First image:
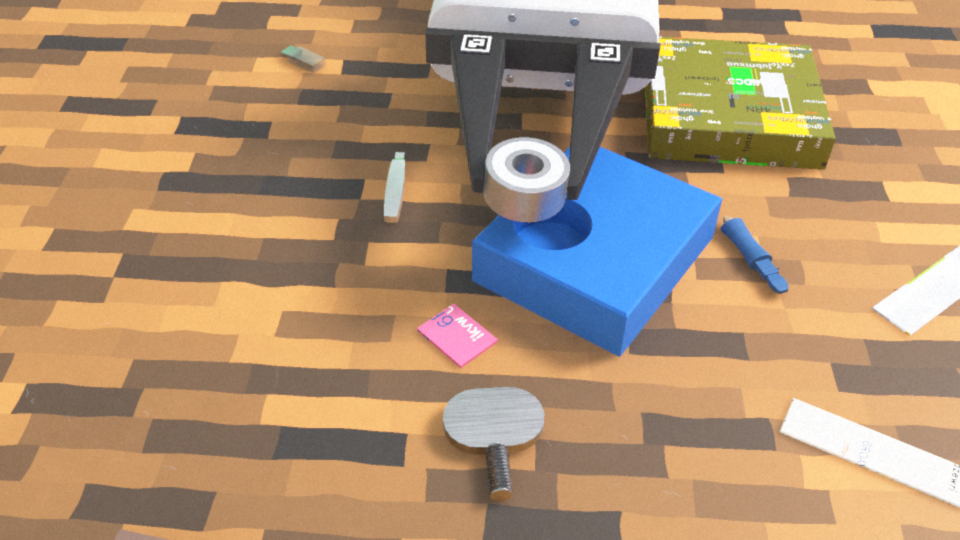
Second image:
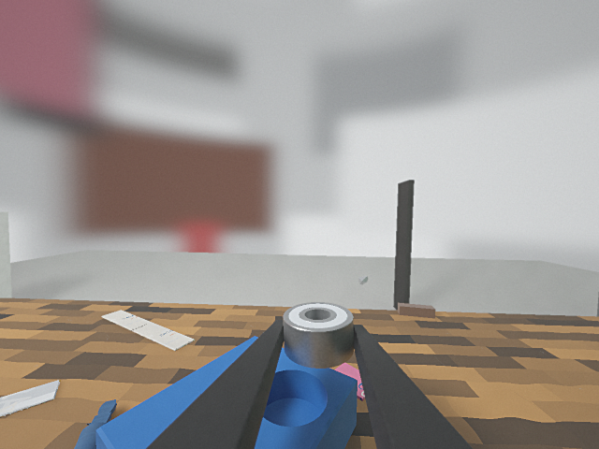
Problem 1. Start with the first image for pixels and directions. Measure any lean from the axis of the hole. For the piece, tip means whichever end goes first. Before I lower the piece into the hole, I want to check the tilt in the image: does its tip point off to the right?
No
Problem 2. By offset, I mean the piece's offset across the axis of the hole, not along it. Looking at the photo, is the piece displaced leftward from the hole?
Yes
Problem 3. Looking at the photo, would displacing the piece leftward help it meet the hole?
No
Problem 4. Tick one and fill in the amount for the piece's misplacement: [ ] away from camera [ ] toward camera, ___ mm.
Toward camera, 7.0 mm
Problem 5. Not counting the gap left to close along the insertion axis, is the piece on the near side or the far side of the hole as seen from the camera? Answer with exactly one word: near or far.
near
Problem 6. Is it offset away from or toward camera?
Toward
